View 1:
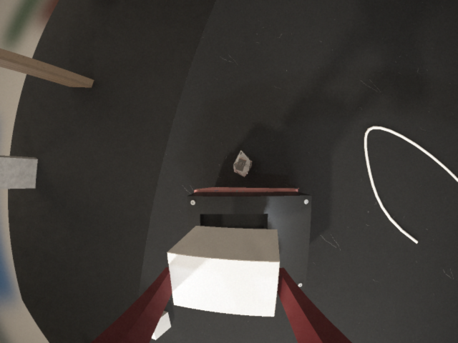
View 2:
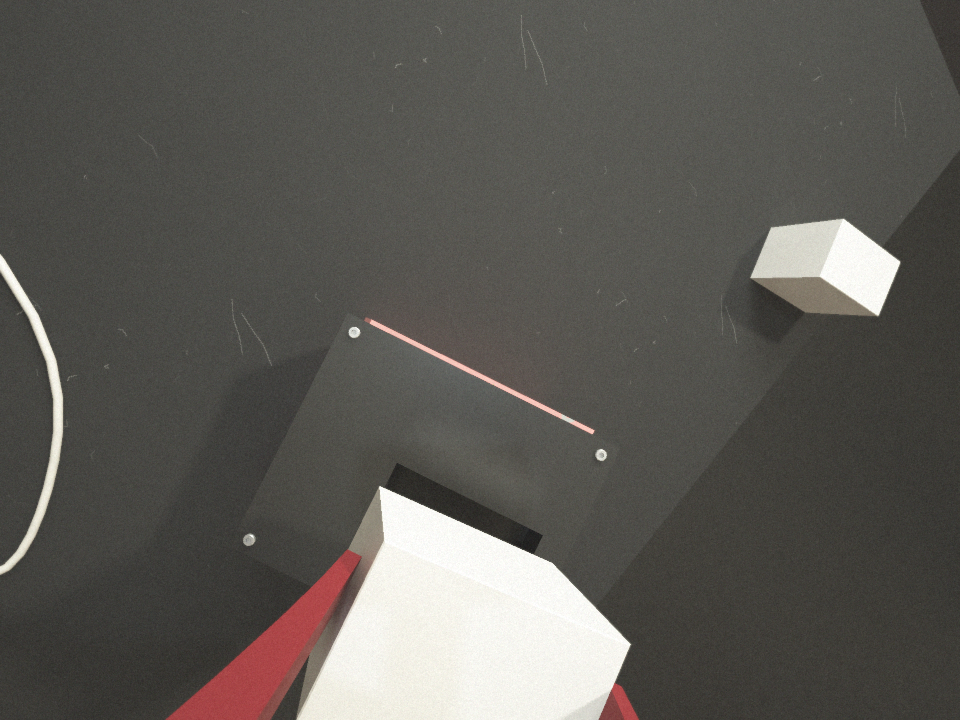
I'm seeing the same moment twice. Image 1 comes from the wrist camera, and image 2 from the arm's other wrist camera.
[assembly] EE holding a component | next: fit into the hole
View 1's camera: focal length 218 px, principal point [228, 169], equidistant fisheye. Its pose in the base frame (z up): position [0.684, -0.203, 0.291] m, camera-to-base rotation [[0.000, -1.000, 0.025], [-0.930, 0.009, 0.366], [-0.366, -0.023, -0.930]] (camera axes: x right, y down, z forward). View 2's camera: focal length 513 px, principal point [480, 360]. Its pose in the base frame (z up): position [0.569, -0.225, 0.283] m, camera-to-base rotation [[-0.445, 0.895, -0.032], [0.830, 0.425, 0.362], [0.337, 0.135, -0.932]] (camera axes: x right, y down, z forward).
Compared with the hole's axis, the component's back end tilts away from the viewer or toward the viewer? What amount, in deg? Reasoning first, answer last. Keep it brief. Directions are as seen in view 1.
Leading end at [235, 251]
30 mm back along its center line: [227, 271]
If it were straight, that would be at [236, 267]
The difference has a component of 3.4 px away from the viewer
At about 1.47 px/mm, that's 3.4 / 1.47 = 2.3 mm
Its back end leans asin(2.3 / 30) = 4° that way, so its leading end points toward the viewer
=> away, 4 degrees
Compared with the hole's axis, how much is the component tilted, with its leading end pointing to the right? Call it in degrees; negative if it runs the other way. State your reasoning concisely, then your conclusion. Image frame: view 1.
Leading end at [235, 251]
30 mm back along its center line: [227, 271]
If it were straight, that would be at [236, 267]
The difference has a component of 8.9 px to the left
At about 1.68 px/mm, that's 8.9 / 1.68 = 5.3 mm
Its back end leans asin(5.3 / 30) = 10° that way, so its leading end points to the right
=> 10
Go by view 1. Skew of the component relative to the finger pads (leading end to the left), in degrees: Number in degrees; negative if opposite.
-11
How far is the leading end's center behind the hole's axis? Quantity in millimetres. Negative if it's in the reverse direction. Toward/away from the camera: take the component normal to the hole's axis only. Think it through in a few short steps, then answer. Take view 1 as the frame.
View 1: leading end at [235, 251], hole at [233, 234]
View 2: leading end at [441, 583], hole at [446, 546]
Let g be the gap along the axis, d the offset away from view 1's camera, and s the offset to the right in view 1
s ≈ 0.6 mm
In view 1 it looks 12.1 mm out along the axis: 0.27 g + 0.96 d - 0.01 s = 12.1
In view 2 it looks 10.3 mm out along the axis: 0.32 g - 0.91 d - 0.26 s = 10.3
Solving: g = 38.1 mm, d = 1.9 mm
=> 1.9
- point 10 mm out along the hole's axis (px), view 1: [234, 238]
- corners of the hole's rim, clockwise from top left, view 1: [200, 213], [267, 213], [266, 253], [200, 254]
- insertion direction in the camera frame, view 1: [0.01, 0.02, 1.00]
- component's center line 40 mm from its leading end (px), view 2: [467, 657]
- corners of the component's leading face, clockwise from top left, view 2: [379, 485], [551, 562], [501, 676], [319, 605]
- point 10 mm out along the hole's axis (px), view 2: [445, 555]
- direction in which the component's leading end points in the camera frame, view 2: [-0.21, 0.02, 0.98]
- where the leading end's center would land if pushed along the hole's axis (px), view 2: [447, 540]
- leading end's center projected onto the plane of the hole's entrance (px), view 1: [234, 236]
